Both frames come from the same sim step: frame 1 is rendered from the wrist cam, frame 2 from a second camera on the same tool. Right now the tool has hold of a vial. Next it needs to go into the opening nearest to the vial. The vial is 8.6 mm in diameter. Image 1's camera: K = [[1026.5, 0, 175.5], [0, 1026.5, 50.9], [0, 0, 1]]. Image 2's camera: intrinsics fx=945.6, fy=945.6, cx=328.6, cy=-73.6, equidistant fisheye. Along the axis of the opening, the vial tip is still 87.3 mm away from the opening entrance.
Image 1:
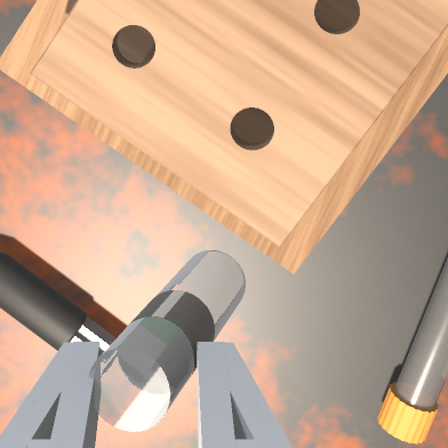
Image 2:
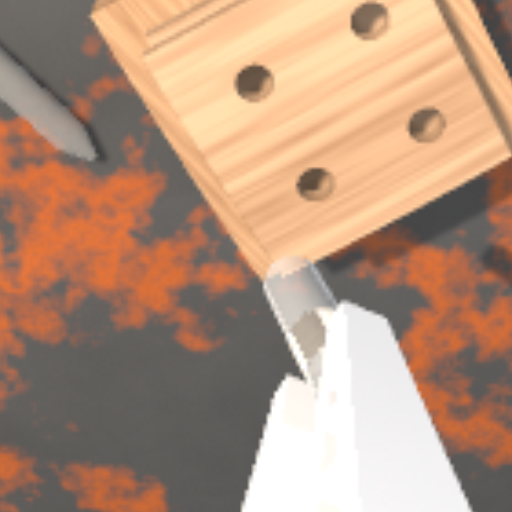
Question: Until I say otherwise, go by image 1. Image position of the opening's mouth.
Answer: (252, 128)
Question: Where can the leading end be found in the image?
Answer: (215, 279)
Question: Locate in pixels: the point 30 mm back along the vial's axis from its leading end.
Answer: (148, 364)
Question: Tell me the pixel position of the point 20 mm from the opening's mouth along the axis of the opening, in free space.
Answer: (246, 153)
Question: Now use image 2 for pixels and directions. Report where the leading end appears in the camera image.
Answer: (290, 279)
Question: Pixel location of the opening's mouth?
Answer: (254, 83)
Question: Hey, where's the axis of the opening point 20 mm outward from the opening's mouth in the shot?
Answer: (259, 114)
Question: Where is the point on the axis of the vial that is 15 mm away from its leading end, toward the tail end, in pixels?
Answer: (314, 324)
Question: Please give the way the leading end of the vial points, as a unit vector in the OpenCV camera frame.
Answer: [-0.26, -0.09, 0.96]
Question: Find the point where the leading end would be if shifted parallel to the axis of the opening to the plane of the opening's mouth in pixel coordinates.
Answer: (259, 85)
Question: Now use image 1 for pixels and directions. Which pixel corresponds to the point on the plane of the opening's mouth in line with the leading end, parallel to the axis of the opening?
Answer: (252, 123)
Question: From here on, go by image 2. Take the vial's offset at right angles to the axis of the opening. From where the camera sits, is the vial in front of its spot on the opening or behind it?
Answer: behind
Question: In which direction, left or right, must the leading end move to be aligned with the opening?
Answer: Left
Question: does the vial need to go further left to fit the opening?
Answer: yes
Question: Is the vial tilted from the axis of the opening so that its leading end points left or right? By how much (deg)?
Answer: Left, 9 degrees
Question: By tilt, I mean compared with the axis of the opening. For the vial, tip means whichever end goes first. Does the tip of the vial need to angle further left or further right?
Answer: Further right
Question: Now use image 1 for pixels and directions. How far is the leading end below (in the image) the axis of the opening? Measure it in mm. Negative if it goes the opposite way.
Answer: -1.1
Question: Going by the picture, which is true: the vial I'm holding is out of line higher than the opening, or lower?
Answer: higher
